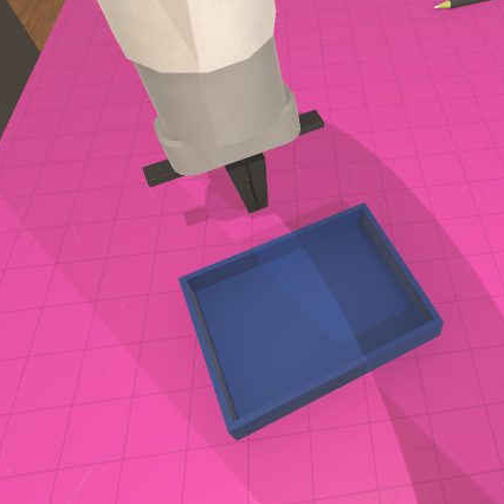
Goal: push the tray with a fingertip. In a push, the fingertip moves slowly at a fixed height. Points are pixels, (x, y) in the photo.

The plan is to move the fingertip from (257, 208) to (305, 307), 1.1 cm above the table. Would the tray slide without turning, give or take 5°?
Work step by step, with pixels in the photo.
In the photo, it goes mostly down.
The center of mass is at (309, 309).
The push's line passes through the center of mass.
Pushing down, through the center of mass, slides it with almost no turn.
Answer: Yes.
